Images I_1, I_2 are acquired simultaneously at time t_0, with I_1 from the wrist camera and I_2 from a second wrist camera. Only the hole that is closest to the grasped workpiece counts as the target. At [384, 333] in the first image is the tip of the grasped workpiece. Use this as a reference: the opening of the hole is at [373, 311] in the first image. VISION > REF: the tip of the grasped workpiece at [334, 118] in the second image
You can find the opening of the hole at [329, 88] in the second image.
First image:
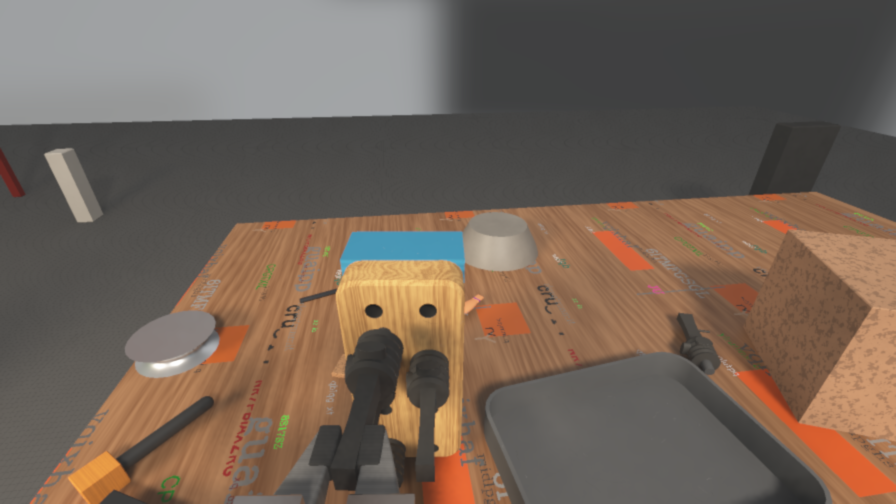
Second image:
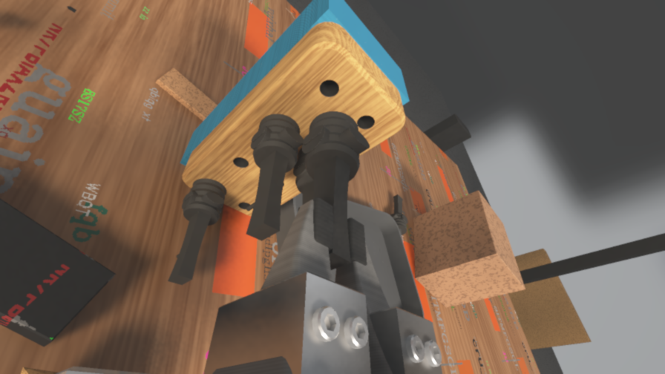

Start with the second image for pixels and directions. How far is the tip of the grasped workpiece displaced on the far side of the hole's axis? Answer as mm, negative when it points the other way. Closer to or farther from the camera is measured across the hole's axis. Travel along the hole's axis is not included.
+6.5

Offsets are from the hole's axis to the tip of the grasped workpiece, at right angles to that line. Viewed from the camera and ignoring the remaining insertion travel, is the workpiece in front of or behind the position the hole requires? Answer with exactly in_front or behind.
behind

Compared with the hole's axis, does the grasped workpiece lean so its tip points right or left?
right

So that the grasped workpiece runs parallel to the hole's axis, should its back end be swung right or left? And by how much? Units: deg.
right, 2°

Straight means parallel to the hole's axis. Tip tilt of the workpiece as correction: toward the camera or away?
As correction, the tip should be tilted 2° toward the camera.

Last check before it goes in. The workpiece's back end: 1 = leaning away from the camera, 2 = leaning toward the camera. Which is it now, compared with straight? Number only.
2
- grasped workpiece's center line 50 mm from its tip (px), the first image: [358, 428]
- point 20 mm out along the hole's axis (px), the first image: [367, 339]
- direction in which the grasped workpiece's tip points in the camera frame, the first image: [0.04, -0.49, 0.87]
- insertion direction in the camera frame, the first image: [-0.01, -0.49, 0.87]
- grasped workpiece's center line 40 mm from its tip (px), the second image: [330, 188]
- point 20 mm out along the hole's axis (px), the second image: [329, 117]
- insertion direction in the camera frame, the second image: [0.00, -0.78, 0.63]
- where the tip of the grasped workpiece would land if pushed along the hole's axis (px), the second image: [334, 101]
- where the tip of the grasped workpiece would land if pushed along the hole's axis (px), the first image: [387, 315]
